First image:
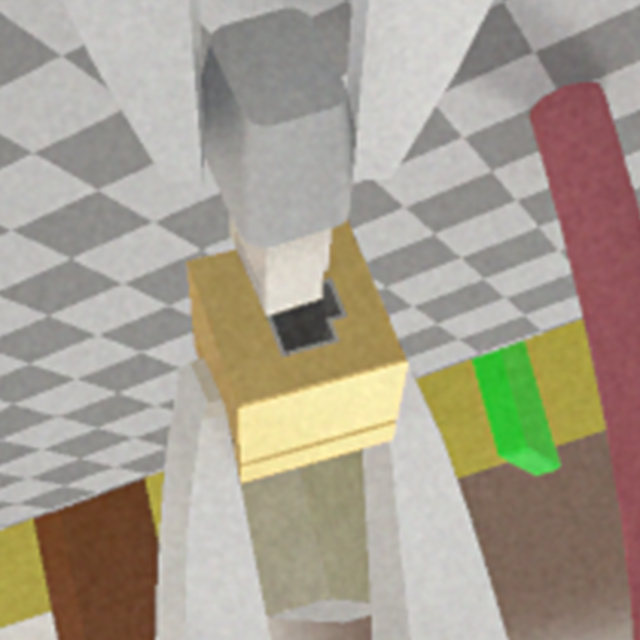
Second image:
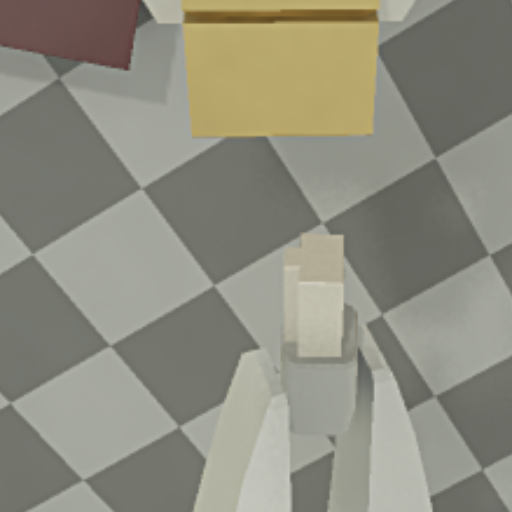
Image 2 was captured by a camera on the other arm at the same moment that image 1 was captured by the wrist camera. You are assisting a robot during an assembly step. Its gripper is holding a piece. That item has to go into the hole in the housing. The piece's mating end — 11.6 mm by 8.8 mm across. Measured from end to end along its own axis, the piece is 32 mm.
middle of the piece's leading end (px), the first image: (275, 267)
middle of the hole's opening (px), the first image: (295, 309)
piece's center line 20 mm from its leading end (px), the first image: (276, 152)
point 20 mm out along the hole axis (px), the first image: (299, 217)
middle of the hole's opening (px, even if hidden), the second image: (280, 90)
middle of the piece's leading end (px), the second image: (321, 257)
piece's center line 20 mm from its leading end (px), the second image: (319, 354)
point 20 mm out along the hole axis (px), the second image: (281, 208)
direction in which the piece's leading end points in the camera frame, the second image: [0.01, -0.75, -0.66]
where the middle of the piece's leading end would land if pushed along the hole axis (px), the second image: (324, 121)
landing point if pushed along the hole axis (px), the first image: (273, 370)

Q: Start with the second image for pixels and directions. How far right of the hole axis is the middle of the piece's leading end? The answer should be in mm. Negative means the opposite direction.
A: 6.0

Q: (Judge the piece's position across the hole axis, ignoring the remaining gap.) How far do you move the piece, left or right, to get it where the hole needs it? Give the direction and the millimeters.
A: 6.0 mm left

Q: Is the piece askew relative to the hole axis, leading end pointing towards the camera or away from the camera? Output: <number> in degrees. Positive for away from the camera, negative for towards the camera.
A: 0.0

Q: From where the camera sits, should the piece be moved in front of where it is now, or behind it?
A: behind

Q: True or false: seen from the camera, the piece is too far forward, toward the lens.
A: True
